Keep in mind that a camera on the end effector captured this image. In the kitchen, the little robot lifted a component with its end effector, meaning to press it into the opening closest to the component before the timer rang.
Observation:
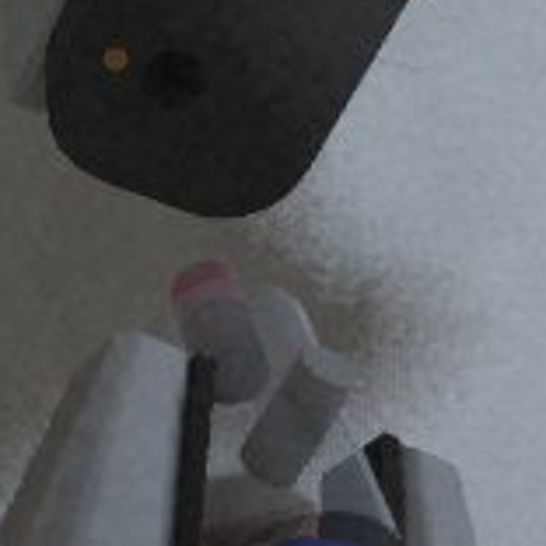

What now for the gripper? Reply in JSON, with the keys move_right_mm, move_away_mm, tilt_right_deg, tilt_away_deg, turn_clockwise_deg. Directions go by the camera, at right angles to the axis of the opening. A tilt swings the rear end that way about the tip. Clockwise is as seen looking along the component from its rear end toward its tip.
{"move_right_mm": 1.3, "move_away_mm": -1.4, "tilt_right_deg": -4, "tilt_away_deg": -3, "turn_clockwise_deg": 0}
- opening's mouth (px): [173, 80]
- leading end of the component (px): [204, 287]
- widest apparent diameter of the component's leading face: 69 px
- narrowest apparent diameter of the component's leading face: 54 px
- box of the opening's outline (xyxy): [141, 51, 206, 110]
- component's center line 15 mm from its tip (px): [249, 418]
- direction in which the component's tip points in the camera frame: [-0.30, -0.47, 0.83]
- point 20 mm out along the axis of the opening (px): [201, 199]
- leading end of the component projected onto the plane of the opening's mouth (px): [162, 98]
